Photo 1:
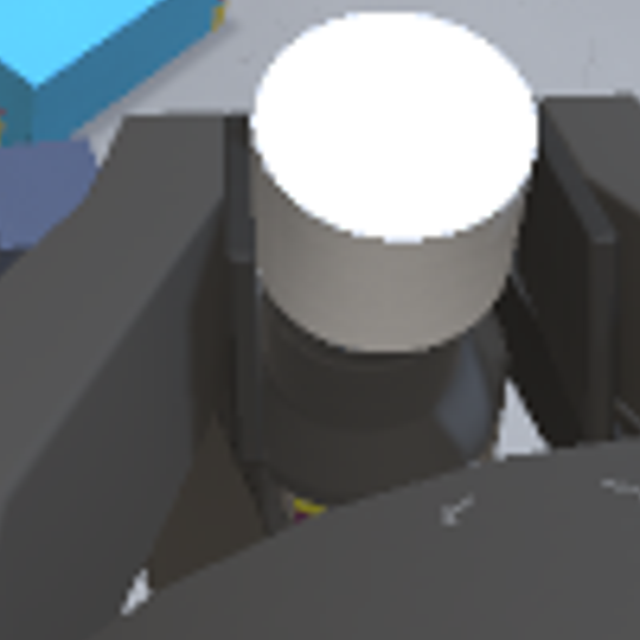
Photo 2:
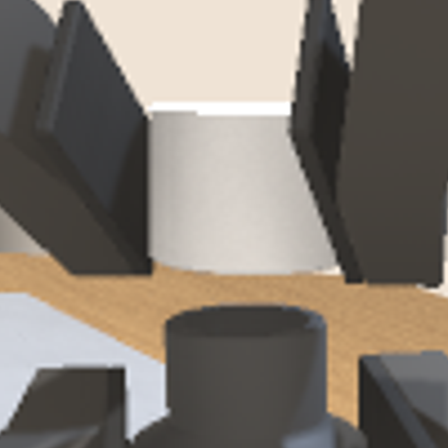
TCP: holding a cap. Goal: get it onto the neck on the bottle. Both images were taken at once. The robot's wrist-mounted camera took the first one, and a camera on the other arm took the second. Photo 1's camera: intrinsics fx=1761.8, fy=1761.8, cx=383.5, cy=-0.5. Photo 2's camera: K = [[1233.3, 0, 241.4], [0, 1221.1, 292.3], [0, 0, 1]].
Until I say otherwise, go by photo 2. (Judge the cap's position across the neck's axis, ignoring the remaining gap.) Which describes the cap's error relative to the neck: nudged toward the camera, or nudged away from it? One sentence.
It's nudged toward the camera.
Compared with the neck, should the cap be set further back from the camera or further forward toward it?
Further back
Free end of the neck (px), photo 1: (366, 275)
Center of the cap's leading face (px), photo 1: (382, 239)
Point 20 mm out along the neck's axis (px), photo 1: (372, 163)
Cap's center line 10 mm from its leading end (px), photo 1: (388, 181)
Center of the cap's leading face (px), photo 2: (249, 257)
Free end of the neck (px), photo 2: (244, 319)
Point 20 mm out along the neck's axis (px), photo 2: (241, 172)
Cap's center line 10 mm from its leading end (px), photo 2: (250, 182)
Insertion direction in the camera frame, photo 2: [0.02, 0.98, 0.20]
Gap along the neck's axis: 8.9 mm
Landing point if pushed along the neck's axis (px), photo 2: (251, 321)
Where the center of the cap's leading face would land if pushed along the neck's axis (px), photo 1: (378, 286)
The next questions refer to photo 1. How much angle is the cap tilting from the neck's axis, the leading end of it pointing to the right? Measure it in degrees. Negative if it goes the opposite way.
-2
